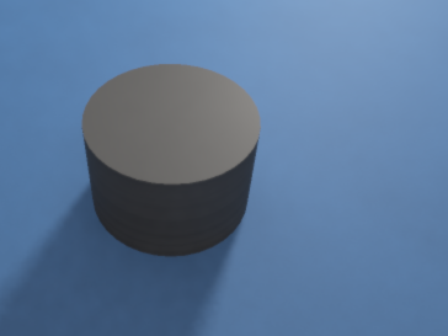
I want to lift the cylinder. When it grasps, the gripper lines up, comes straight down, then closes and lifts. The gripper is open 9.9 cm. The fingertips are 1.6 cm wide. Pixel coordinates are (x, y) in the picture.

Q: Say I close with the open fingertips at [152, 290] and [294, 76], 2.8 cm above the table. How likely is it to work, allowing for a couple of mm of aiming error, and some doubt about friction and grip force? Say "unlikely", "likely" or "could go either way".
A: could go either way
